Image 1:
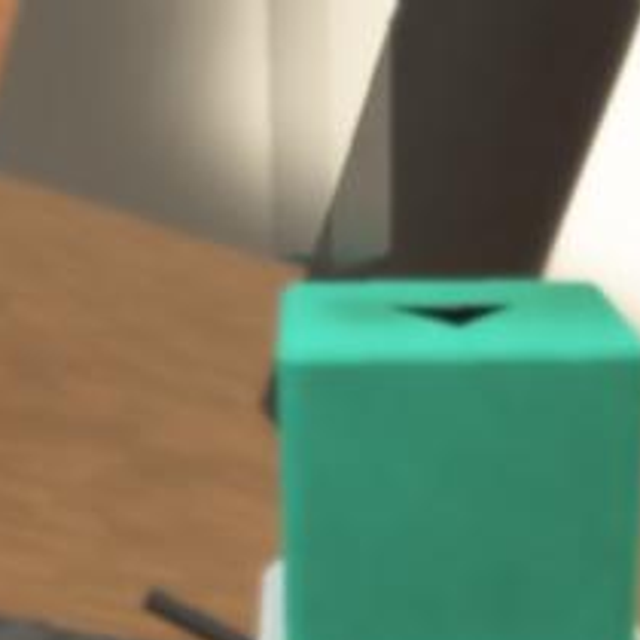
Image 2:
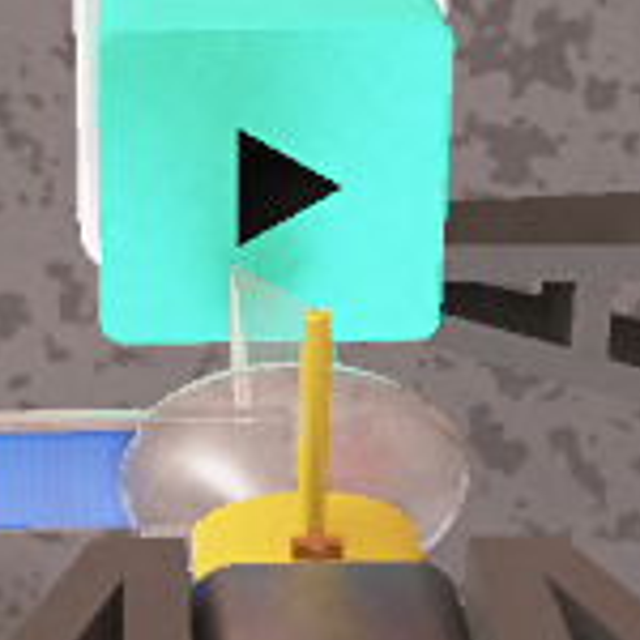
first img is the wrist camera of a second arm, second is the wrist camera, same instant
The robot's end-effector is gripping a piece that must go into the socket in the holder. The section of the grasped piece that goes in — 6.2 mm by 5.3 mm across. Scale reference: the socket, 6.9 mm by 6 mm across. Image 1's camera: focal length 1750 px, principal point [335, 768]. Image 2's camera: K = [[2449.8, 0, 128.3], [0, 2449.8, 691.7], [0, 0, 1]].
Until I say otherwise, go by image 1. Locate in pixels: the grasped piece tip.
[331, 261]
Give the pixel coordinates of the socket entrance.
[453, 312]
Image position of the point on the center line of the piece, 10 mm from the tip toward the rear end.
[328, 53]
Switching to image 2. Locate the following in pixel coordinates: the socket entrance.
[272, 188]
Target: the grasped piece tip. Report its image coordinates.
[262, 314]
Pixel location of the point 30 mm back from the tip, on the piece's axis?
[305, 547]
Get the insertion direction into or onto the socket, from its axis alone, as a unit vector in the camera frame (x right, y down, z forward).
[0.00, -0.48, 0.88]
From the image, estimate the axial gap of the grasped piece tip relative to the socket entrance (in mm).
2.6 mm
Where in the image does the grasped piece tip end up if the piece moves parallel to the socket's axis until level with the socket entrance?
[260, 298]
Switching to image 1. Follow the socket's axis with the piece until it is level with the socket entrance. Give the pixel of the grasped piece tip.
[331, 312]
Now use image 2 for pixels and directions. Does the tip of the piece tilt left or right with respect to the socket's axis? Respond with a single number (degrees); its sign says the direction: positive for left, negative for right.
1
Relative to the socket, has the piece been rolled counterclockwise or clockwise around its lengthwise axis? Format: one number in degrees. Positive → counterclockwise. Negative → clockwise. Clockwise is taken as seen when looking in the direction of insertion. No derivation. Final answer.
0
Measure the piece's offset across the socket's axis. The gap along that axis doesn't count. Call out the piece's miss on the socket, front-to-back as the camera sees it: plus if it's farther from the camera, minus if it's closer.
+6.2 mm
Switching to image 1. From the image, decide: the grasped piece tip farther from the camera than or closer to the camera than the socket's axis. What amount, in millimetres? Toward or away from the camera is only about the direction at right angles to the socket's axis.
Farther, 0.3 mm
